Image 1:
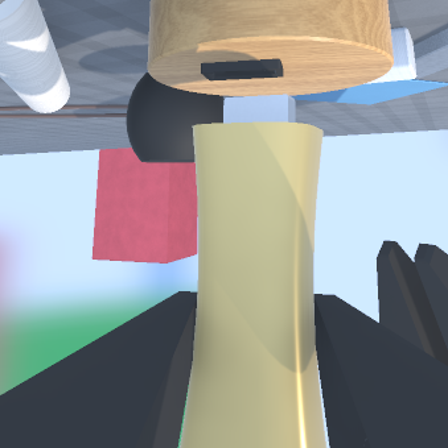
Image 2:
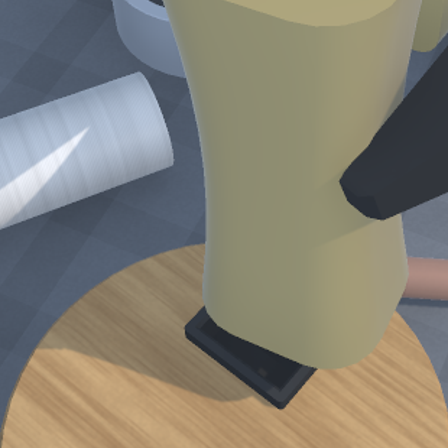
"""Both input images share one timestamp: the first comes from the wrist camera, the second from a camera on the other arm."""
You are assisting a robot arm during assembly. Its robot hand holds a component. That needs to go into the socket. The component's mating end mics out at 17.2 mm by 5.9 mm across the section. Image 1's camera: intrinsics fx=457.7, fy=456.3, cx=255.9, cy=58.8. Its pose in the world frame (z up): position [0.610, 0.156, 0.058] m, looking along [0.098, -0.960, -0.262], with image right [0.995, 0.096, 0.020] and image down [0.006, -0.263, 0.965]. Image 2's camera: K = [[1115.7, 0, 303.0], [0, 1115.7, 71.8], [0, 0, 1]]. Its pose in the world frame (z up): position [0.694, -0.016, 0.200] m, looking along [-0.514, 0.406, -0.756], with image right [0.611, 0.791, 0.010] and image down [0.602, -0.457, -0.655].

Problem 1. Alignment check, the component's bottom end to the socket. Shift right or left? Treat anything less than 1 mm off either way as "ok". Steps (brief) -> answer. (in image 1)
Tip at (259, 97), socket at (243, 75)
Gap along the axis ≈ 8.1 mm
Pushed straight in, it lands at (258, 67)
Its miss has a component of 15.8 px right
Scale that way ≈ 3.72 px/mm
Offset = 15.8 / 3.72 = 4.2 mm
Answer: Left
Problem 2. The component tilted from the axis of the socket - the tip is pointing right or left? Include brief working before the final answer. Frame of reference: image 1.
Tip at (259, 97)
50 mm back along its center line: (256, 315)
If it were straight, that would be at (264, 315)
The difference has a component of 8.2 px left
At about 4.42 px/mm, that's 8.2 / 4.42 = 1.9 mm
Its back end leans asin(1.9 / 50) = 2° that way, so its tip points right
Answer: Right
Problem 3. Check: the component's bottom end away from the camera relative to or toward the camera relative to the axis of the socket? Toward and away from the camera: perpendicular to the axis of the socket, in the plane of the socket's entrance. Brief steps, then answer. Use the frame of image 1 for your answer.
Image 1: tip at (259, 97), socket at (243, 75)
Image 2: tip at (306, 304), socket at (250, 342)
Let g be the gap along the axis, d the offset away from image 1's camera, and s the offset to the right in image 1
s ≈ 4.3 mm
In image 1 it looks 5.9 mm out along the axis: 0.97 g + 0.23 d = 5.9
In image 2 it looks 9.5 mm across the axis (right is positive): -0.79 d + 0.62 s = 9.5
Solving: g = 8.1 mm, d = -8.7 mm
Answer: Toward
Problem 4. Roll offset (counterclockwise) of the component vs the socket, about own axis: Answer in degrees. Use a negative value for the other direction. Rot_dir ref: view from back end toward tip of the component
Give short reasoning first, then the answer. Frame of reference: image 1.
Across its tip, its midline runs from (230, 99) to (290, 96)
Matched to the socket, that would run from (228, 98) to (291, 97)
So it's rolled about 13° counterclockwise
Answer: 13
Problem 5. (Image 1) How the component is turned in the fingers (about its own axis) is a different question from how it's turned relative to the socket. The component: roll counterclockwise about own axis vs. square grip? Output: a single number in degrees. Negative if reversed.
21
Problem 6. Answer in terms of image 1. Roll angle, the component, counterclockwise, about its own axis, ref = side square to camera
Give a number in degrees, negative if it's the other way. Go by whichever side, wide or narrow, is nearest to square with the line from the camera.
21
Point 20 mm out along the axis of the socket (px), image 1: (244, 147)
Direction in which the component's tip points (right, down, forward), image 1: [0.02, -0.97, 0.26]
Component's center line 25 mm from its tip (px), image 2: (303, 216)
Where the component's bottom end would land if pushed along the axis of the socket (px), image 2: (306, 328)
